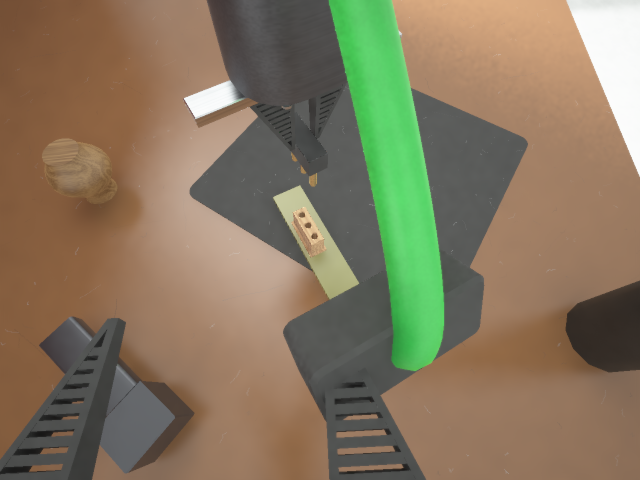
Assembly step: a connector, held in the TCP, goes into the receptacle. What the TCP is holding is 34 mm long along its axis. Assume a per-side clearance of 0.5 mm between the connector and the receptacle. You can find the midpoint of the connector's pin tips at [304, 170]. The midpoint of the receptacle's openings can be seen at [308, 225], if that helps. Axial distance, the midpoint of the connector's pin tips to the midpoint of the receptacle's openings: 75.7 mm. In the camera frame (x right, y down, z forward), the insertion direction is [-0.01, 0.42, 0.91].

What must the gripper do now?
Roll the connector 3 deg clockwise, as seen from its top. Move the connector 1.1 mm right and 2.7 mm to the near side. Then push it straight in.

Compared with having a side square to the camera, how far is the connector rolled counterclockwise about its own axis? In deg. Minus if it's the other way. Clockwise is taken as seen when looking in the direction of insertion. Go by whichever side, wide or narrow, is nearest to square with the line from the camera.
28

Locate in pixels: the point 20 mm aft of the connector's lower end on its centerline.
[303, 151]

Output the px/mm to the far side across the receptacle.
1.0

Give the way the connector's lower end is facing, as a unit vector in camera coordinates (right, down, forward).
[-0.01, 0.42, 0.91]
